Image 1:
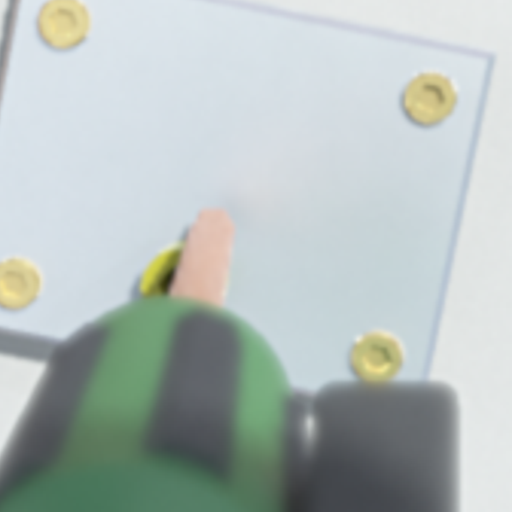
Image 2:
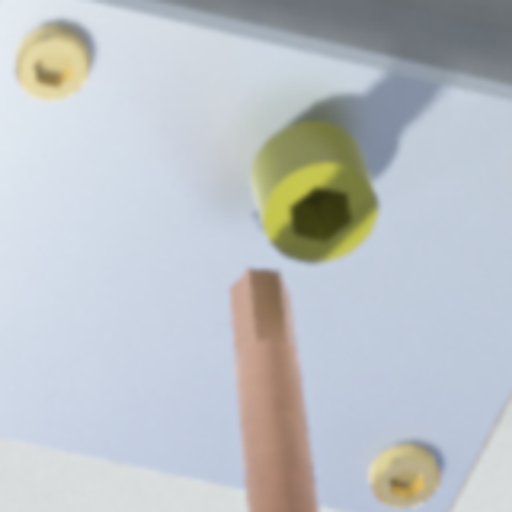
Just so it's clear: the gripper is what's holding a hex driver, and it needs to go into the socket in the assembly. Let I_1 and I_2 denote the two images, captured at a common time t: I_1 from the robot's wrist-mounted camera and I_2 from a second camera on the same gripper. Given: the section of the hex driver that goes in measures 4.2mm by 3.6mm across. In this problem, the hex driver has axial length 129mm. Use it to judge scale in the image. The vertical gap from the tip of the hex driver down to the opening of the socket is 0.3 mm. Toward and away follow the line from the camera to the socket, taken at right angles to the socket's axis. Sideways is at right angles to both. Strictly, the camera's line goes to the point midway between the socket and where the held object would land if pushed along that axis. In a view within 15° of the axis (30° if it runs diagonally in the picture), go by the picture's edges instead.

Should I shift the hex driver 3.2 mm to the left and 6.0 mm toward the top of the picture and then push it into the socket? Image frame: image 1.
No. That move goes the wrong way. Tilt the hex driver's back end 5° to the left, pivoting on its tip. Twist it 12° clockwise, as seen from its back end. Shift the hex driver 3.2 mm to the left and 6.0 mm toward the bottom of the picture. Then push it straight in.
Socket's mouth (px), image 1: (181, 287)
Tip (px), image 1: (213, 226)
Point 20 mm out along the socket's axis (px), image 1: (151, 320)
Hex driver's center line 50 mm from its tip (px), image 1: (192, 318)
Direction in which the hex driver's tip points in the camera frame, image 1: [-0.08, -0.11, 0.99]
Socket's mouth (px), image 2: (320, 214)
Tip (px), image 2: (259, 289)
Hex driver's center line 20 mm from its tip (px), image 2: (276, 450)
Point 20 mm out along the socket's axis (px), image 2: (371, 378)
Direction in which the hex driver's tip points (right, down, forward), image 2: [0.13, -0.59, 0.80]
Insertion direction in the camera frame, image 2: [0.04, -0.62, 0.79]
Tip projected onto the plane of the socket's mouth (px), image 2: (258, 287)
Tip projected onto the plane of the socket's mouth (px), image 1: (213, 226)
